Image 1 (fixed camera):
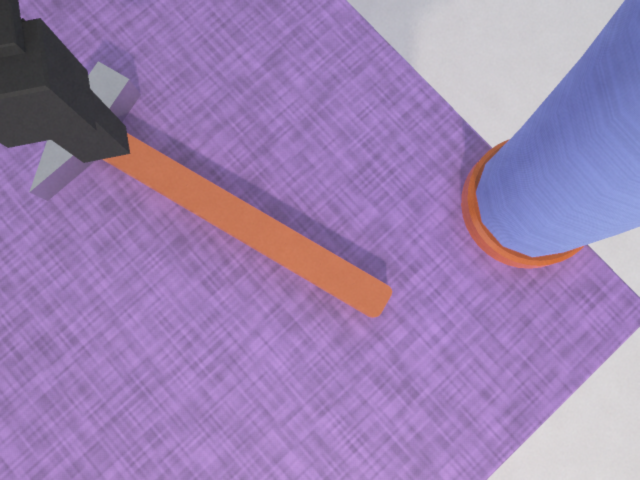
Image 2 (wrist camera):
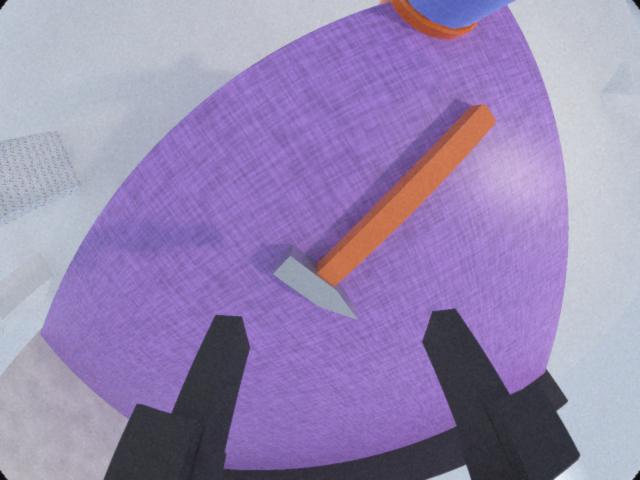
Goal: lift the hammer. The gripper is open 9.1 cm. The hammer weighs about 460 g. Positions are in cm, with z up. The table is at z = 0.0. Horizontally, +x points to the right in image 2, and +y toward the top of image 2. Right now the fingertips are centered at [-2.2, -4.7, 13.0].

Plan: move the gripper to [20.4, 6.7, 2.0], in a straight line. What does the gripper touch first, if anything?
Nothing

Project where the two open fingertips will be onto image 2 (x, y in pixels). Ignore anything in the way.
[513, 133] and [560, 150]

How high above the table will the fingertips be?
2.0 cm

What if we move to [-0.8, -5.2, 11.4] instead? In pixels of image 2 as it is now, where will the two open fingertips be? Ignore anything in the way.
[280, 318] and [436, 311]

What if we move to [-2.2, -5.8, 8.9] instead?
[263, 300] and [401, 297]

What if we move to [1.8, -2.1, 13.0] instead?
[329, 290] and [501, 279]

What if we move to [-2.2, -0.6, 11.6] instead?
[240, 246] and [433, 243]
